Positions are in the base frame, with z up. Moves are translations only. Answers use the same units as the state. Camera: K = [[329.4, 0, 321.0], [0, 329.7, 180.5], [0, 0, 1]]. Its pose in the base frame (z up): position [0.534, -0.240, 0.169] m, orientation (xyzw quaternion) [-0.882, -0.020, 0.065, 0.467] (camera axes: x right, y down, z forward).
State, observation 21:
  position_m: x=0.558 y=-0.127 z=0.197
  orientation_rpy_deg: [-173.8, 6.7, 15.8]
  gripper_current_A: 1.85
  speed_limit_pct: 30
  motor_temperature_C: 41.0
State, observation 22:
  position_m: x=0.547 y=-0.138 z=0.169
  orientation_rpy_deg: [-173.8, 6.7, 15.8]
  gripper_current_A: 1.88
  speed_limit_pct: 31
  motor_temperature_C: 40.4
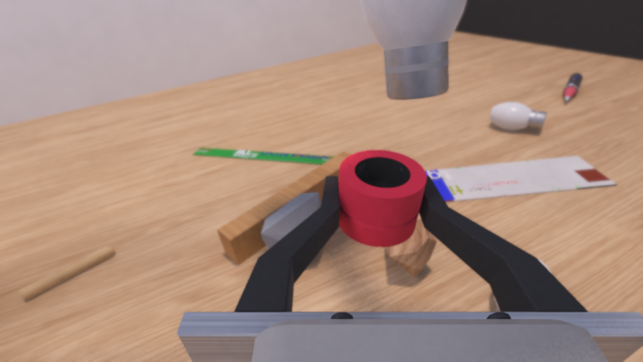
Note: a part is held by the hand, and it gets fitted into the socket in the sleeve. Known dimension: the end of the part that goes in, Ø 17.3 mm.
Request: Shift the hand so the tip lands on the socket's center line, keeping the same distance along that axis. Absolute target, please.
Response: x=0.541 y=-0.135 z=0.170
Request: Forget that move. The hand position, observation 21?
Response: x=0.558 y=-0.127 z=0.197
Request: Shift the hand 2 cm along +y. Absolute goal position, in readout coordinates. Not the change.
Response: x=0.547 y=-0.118 z=0.169
